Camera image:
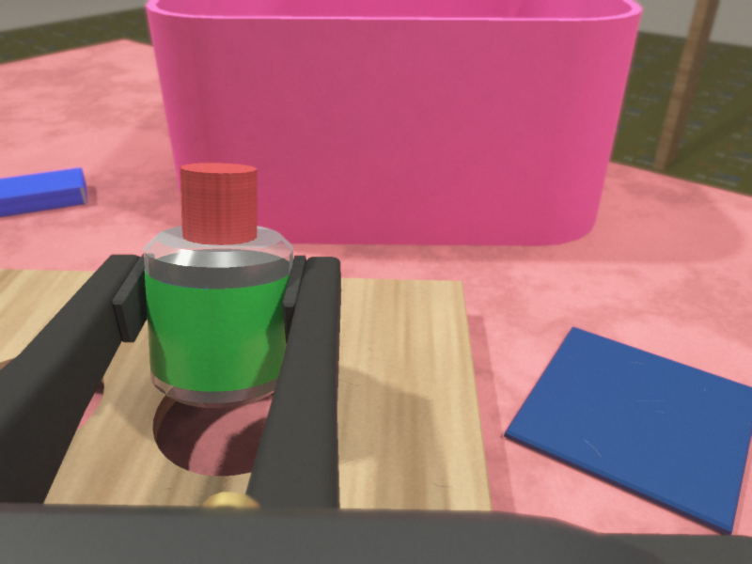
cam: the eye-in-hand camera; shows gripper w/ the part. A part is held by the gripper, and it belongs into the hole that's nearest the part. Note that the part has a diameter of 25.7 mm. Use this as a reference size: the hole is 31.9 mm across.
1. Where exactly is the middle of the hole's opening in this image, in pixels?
(237, 410)
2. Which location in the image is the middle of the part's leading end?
(222, 380)
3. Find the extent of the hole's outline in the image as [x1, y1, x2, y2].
[152, 358, 318, 475]
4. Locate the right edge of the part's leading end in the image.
(280, 375)
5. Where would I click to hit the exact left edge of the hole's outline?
(152, 428)
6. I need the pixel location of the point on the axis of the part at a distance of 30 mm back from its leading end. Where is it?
(220, 225)
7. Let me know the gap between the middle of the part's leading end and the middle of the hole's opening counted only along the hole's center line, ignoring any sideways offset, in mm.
8.0 mm
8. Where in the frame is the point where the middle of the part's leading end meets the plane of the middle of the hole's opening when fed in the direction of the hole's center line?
(228, 410)
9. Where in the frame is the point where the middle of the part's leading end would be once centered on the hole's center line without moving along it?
(232, 380)
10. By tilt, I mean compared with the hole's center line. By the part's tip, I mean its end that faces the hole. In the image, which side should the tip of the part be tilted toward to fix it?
Right
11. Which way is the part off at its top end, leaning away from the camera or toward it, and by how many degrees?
Away from the camera, 15°
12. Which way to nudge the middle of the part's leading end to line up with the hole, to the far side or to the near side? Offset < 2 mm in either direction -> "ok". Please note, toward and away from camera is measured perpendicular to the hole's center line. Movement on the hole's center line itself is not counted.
ok
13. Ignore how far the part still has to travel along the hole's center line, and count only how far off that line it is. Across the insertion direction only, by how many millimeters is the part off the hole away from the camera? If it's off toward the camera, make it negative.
+0.6 mm
